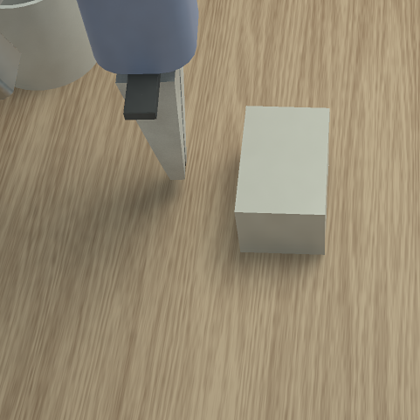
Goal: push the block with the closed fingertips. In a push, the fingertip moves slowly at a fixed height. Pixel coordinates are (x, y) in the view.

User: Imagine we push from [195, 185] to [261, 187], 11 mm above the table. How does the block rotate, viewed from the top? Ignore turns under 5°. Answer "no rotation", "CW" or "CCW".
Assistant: no rotation
